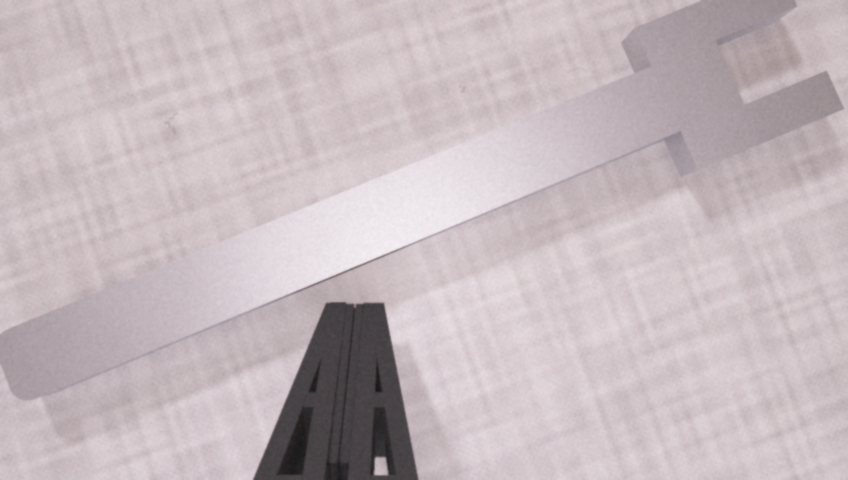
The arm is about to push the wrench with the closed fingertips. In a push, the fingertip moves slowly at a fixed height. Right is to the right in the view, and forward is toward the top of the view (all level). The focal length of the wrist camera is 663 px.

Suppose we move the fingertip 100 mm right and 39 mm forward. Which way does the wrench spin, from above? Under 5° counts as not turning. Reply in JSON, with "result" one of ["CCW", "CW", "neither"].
{"result": "neither"}
